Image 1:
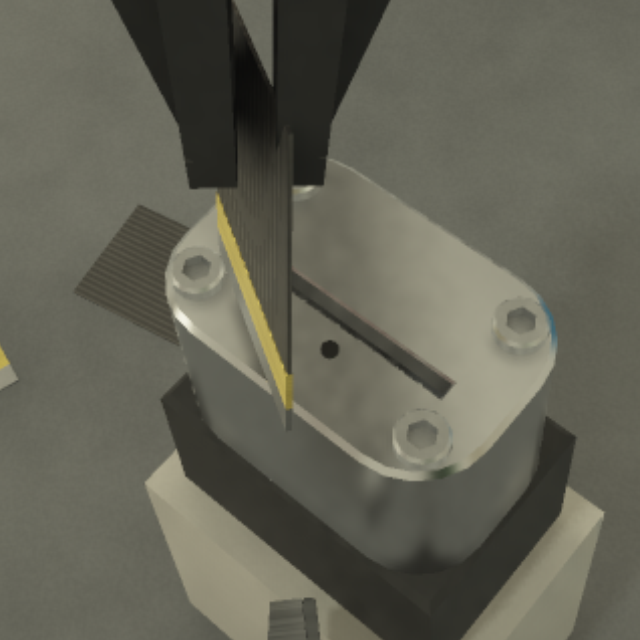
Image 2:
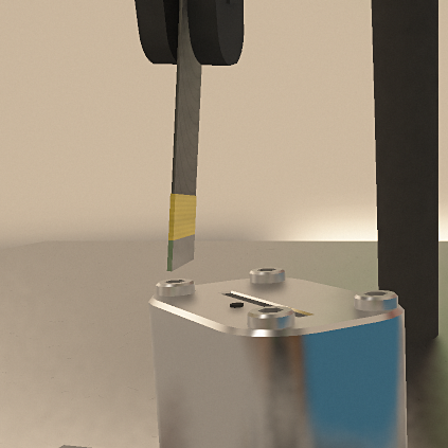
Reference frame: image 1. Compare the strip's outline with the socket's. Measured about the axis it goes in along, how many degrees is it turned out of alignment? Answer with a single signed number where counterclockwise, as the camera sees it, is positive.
-31 degrees
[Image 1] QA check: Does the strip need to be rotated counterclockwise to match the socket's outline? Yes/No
Yes
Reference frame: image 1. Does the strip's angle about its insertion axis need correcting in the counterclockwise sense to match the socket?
Yes.
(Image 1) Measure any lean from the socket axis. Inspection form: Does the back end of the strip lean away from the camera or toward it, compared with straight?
The back end leans 5° away from the camera.
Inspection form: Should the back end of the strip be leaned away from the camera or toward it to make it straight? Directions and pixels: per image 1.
The back end should be leaned 5° toward the camera.
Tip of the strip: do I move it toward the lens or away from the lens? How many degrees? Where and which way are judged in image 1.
Away from the lens, 5°
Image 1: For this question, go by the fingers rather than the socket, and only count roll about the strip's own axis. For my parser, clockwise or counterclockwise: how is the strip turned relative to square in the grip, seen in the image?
counterclockwise
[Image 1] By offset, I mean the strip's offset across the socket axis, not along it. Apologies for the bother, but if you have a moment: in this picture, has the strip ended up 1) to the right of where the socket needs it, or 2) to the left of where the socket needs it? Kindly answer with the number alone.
2
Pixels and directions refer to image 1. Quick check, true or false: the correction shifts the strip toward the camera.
False
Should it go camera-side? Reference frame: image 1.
No.
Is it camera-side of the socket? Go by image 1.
Yes.
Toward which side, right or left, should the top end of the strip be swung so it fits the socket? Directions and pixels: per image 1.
left
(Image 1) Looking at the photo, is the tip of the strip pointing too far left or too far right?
It's pointing too far left.
